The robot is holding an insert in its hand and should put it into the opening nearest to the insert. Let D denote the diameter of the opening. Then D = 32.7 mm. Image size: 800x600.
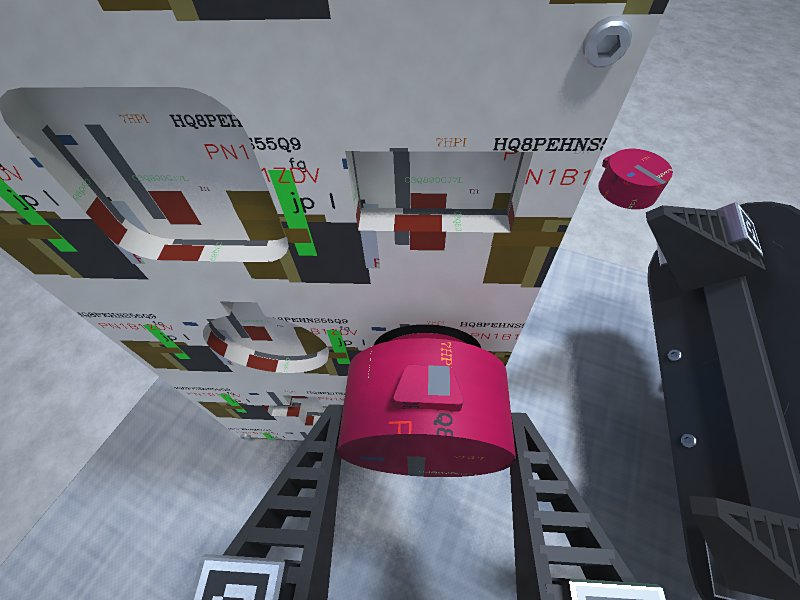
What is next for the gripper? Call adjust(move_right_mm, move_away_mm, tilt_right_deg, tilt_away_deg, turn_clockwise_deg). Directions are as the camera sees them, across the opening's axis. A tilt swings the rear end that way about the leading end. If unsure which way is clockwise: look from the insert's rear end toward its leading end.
adjust(-0.1, 1.0, 0, 0, 0)
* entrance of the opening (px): (426, 352)
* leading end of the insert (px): (426, 355)
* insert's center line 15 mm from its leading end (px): (426, 404)
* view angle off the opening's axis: 63°
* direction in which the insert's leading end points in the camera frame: [0.06, -0.82, 0.56]
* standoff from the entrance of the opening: 1.7 mm
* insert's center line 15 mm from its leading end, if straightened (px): (426, 404)
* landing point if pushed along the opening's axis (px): (427, 350)
